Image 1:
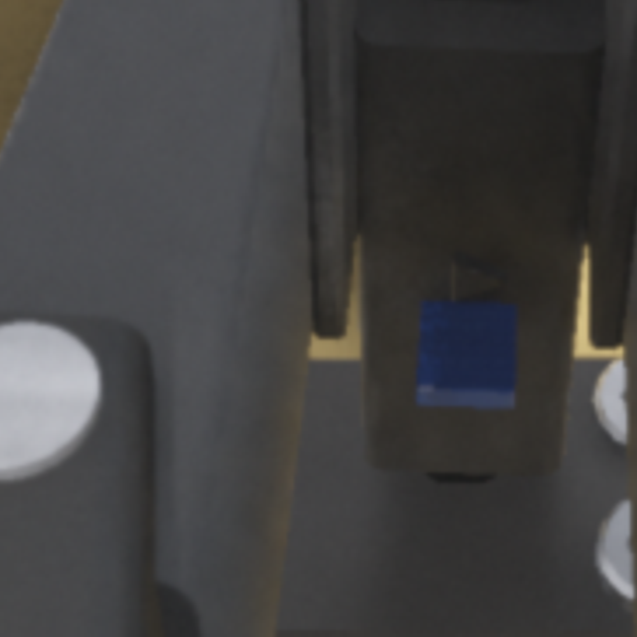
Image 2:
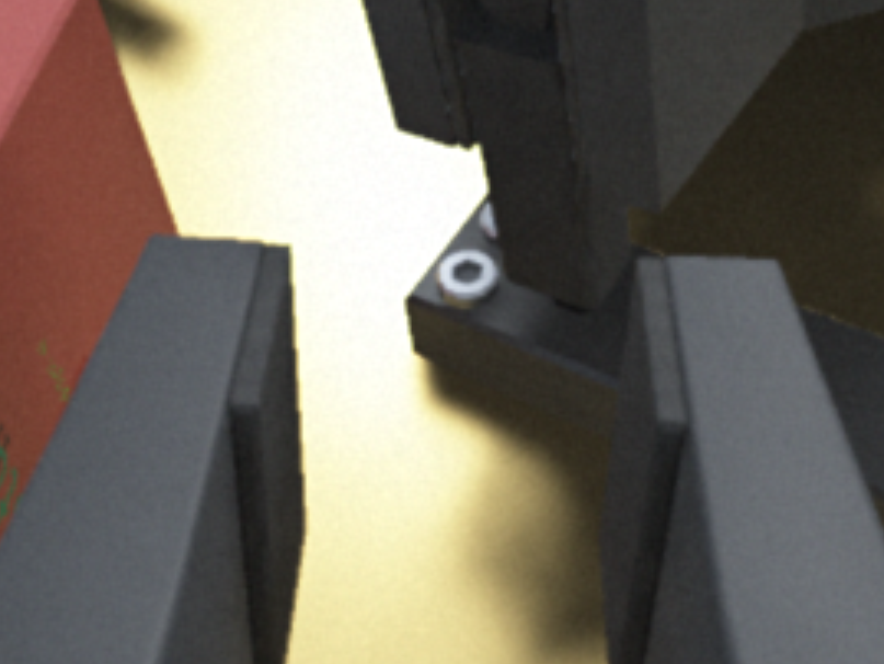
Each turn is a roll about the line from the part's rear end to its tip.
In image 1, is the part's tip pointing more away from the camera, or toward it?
Away
